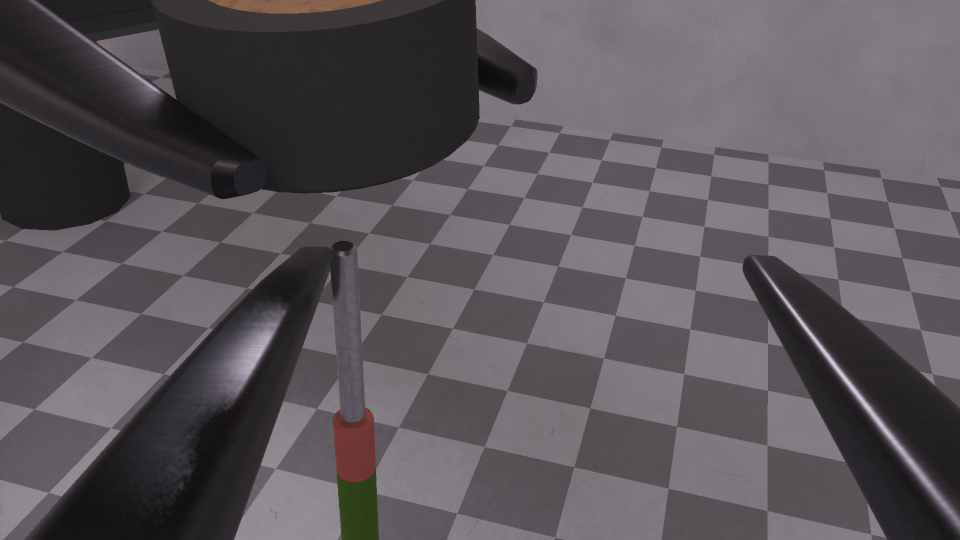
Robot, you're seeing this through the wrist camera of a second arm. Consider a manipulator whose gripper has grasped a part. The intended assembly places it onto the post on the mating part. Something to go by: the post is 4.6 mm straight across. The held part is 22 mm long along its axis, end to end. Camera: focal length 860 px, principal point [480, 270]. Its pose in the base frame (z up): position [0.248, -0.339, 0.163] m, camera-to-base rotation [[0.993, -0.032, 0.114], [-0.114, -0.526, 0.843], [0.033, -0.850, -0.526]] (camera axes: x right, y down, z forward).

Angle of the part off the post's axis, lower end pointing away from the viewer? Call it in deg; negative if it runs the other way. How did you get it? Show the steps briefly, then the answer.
If it were straight, the part would be seen about 68° from end-on
It's seen about 65° from end-on
Its rear end leans 68 - 65 = 3° toward the viewer, so its lower end points away from the viewer
Answer: 3

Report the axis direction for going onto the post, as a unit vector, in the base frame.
[0.00, 0.00, -1.00]

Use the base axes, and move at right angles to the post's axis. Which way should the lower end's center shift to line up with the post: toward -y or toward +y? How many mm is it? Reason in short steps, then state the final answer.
Move to the right ≈ -0.1 mm, along [1.00, 0.05, 0.00]
Move away from the viewer ≈ 1.0 mm, along [-0.05, 1.00, 0.00]
y: -0.1 × 0.05 + 1.0 × 1.0 = 1.0 mm
Answer: +y, 1.0 mm

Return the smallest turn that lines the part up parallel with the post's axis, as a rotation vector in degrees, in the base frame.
[-3, 4, 0]

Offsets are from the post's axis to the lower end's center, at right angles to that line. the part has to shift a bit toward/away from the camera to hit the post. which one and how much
away, 1.0 mm

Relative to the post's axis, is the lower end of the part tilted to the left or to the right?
right

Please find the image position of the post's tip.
[343, 246]

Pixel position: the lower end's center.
[336, 122]

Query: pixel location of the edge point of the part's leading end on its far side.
[332, 68]

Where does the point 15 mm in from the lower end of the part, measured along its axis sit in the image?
[322, 24]

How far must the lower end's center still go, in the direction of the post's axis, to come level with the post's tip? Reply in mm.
21.8 mm

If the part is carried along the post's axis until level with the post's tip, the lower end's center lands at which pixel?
[343, 248]

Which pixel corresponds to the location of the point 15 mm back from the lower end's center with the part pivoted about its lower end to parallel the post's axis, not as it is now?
[330, 22]
